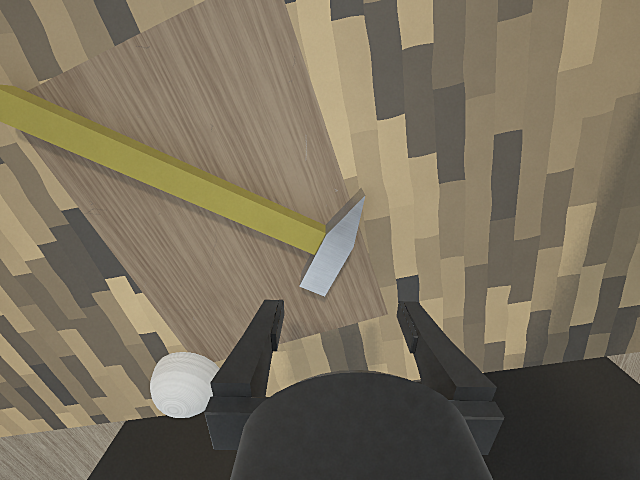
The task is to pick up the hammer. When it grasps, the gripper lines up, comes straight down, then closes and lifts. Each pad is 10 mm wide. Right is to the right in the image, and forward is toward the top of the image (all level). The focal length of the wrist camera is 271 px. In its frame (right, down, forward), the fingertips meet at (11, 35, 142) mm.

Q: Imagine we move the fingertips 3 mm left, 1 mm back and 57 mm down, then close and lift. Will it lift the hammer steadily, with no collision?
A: No
